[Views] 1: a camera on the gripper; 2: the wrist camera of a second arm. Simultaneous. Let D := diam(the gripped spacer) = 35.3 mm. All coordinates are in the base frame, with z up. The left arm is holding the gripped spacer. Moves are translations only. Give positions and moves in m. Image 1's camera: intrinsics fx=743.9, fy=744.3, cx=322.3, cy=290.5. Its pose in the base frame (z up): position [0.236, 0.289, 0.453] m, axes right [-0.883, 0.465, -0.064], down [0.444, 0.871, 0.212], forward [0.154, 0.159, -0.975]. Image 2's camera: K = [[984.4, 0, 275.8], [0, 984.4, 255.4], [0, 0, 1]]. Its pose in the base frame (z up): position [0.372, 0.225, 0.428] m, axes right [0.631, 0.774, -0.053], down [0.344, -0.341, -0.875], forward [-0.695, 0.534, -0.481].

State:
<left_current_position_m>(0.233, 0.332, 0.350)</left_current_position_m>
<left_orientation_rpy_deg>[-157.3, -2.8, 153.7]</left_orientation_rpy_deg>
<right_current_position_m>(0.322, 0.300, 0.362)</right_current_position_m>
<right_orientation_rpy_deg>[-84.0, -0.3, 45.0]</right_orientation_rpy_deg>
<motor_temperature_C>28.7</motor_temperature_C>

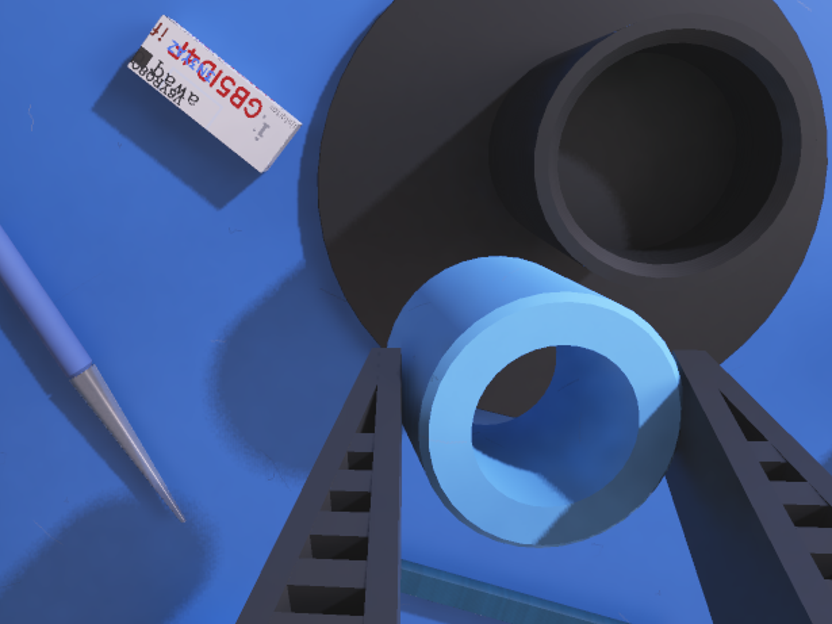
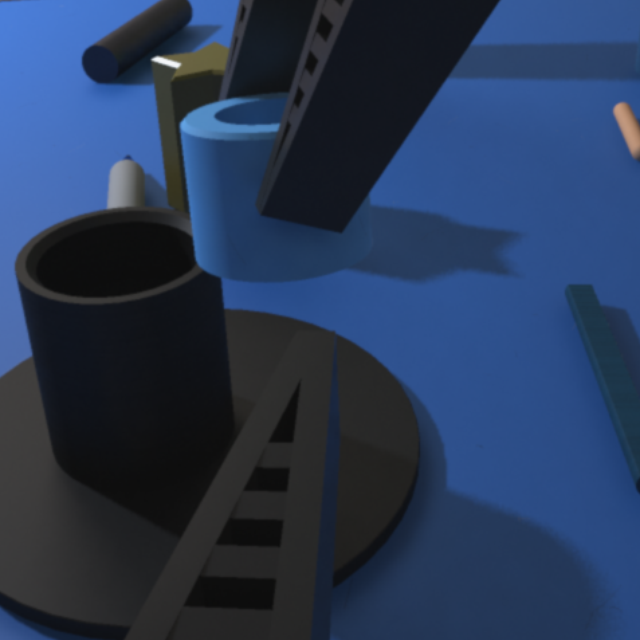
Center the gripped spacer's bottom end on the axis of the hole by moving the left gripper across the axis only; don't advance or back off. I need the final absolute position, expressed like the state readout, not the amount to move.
(0.191, 0.317, 0.350)
